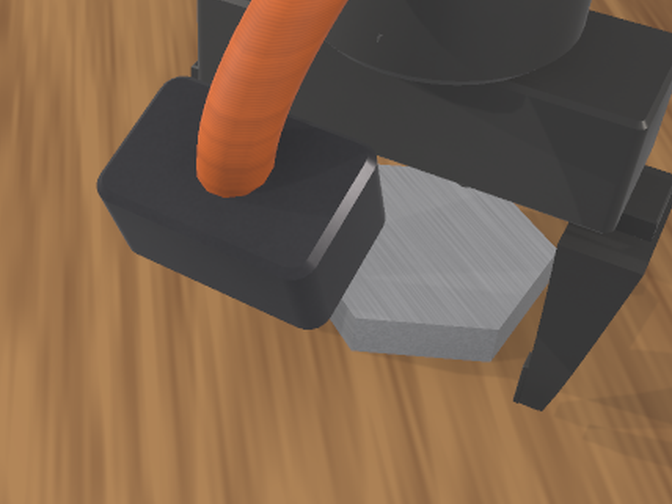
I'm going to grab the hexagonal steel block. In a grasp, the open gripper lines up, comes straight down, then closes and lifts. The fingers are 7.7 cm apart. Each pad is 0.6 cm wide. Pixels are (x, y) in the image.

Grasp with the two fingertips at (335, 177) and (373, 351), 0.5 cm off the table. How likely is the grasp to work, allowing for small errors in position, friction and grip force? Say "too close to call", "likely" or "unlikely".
too close to call
